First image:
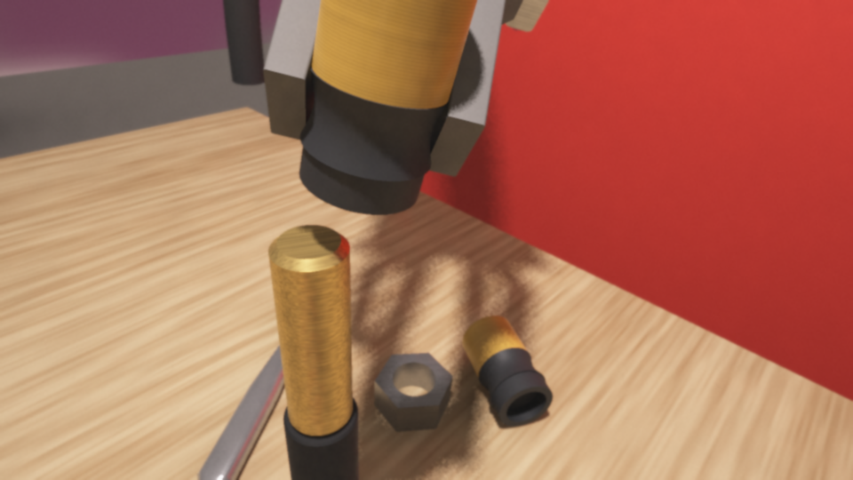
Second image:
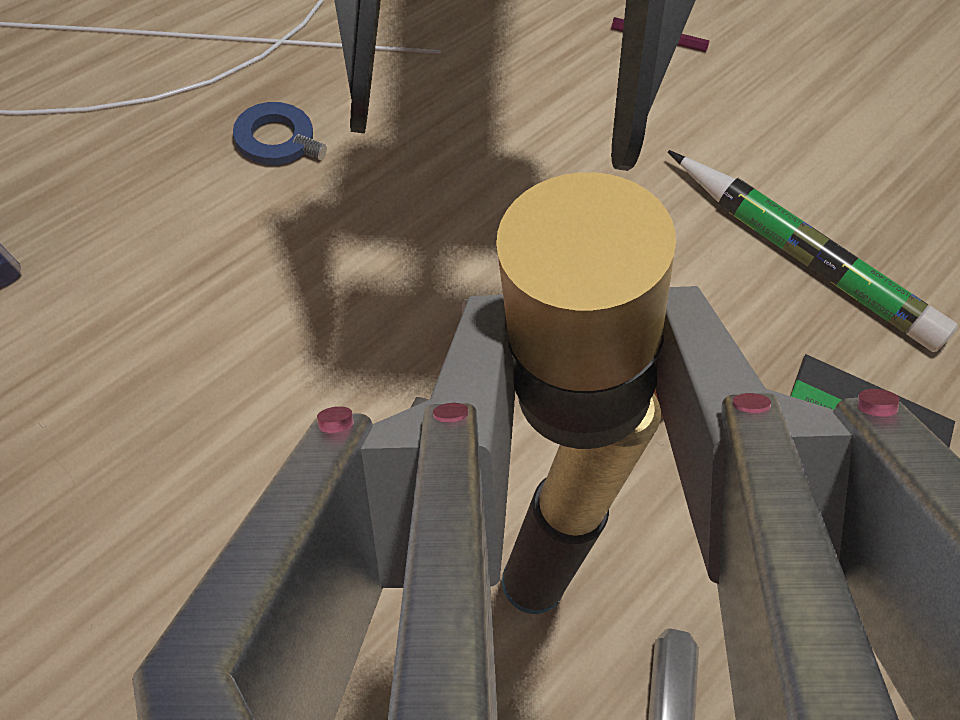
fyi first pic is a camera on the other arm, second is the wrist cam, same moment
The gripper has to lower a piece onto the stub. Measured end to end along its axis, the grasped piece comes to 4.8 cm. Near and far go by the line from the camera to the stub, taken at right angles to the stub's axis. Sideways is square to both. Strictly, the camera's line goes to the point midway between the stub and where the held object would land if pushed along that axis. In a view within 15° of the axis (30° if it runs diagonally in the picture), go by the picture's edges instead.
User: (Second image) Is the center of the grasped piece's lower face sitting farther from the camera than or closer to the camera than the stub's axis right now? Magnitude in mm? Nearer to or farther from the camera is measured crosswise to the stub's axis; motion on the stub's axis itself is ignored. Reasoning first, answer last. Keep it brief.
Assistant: The second image: bottom at (583, 389), stub at (621, 404)
The first image: bottom at (360, 182), stub at (309, 241)
Let g be the gap along the axis, d the offset away from the second image's camera, and s the offset to the right in the second image
s ≈ -8.4 mm
In the second image it looks -0.7 mm out along the axis: 0.52 g + 0.85 d + 0.04 s = -0.7
In the first image it looks 12.3 mm out along the axis: 0.84 g - 0.44 d + 0.32 s = 12.3
Solving: g = 13.3 mm, d = -8.6 mm
Answer: closer, 8.6 mm
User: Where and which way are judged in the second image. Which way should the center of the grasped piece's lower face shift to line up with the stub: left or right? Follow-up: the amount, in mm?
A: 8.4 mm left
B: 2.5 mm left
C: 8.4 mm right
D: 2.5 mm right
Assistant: C
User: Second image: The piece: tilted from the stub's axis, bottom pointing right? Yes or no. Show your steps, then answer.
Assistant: Bottom at (583, 389)
30 mm back along its center line: (584, 303)
If it were straight, that would be at (618, 305)
The difference has a component of 31.2 px left
At about 5.82 px/mm, that's 31.2 / 5.82 = 5.4 mm
Its back end leans asin(5.4 / 30) = 10° that way, so its bottom points right
Answer: yes
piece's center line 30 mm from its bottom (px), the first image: (388, 47)
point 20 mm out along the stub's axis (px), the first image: (303, 160)
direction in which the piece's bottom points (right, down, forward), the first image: [-0.26, 0.81, 0.53]
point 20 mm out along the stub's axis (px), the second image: (645, 357)
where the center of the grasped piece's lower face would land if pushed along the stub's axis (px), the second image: (571, 419)
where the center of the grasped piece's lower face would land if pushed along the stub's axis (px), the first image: (360, 233)
